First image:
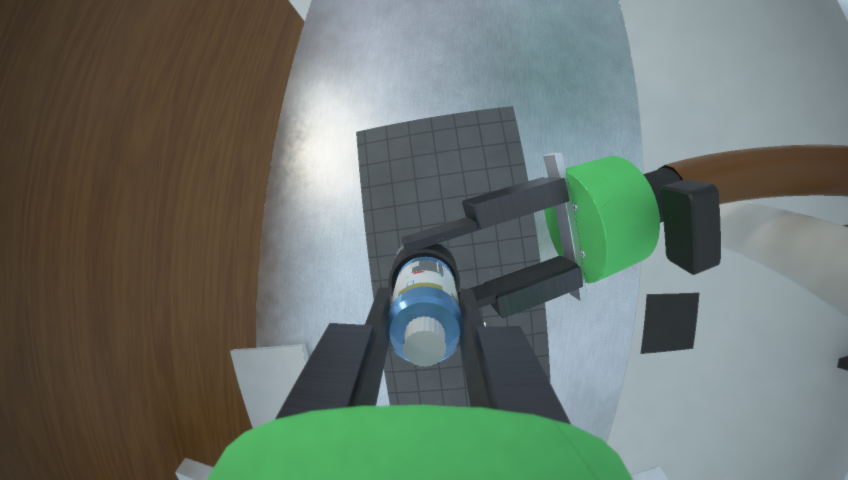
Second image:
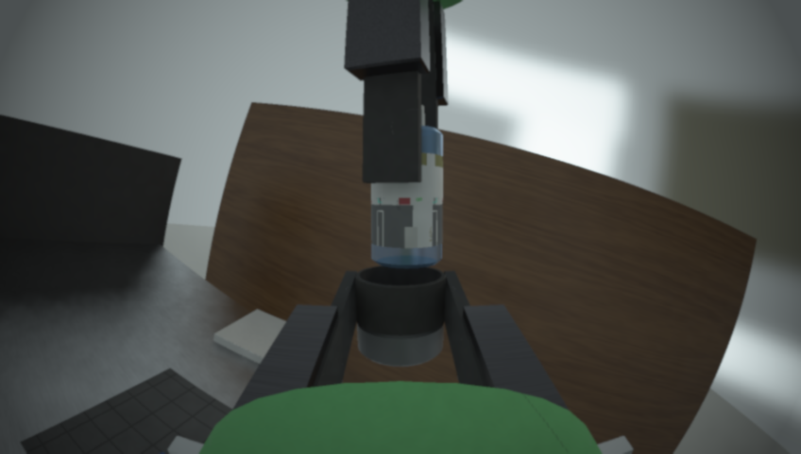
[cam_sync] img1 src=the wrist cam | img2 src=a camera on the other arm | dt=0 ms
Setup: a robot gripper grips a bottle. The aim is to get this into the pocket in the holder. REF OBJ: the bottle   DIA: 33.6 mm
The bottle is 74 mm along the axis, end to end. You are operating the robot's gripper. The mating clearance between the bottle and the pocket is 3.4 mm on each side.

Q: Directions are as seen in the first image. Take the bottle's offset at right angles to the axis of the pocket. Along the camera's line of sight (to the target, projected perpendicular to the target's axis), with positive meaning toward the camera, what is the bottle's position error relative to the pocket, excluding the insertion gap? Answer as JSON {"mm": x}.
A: {"mm": 3}

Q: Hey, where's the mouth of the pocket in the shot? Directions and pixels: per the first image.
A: (424, 284)

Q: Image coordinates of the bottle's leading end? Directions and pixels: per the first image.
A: (425, 283)

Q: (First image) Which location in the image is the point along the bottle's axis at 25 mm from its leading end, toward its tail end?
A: (425, 299)

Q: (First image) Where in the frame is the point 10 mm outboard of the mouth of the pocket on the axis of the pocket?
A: (424, 290)

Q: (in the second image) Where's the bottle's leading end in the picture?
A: (406, 261)

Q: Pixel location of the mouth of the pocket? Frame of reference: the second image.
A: (400, 274)

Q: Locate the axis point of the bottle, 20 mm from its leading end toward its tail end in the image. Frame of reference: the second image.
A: (406, 219)

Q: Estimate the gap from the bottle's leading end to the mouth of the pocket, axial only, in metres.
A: 0.007

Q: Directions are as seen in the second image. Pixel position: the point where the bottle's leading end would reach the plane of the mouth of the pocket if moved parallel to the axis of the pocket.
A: (406, 274)

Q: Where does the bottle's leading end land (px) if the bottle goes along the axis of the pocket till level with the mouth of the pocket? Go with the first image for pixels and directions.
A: (425, 279)
